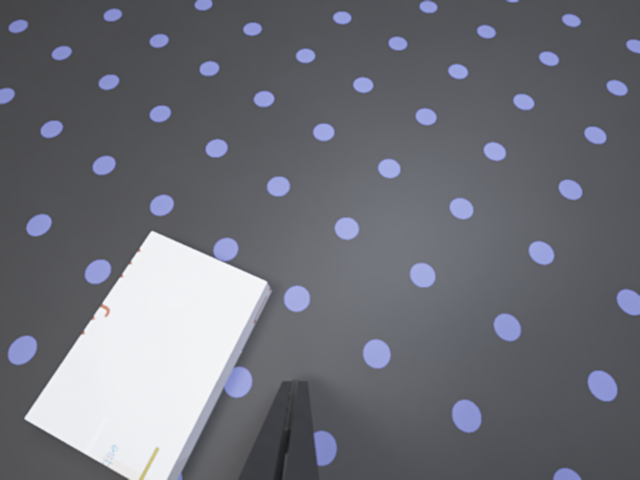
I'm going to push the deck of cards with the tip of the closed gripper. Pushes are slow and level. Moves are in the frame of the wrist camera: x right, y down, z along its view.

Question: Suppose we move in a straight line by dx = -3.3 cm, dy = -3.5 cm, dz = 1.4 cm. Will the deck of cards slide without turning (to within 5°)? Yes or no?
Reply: No

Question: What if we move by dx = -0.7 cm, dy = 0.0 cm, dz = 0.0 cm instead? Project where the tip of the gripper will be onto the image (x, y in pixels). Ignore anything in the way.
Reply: [280, 388]

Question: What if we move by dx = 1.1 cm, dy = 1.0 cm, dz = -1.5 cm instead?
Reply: [320, 432]

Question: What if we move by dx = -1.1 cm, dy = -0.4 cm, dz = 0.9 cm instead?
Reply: [272, 371]

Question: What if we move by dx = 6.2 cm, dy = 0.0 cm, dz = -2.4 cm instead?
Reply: [461, 419]

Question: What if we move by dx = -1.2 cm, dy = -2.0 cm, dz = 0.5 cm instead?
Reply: [269, 339]

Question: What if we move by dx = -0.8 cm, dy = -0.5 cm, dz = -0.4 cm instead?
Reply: [275, 381]
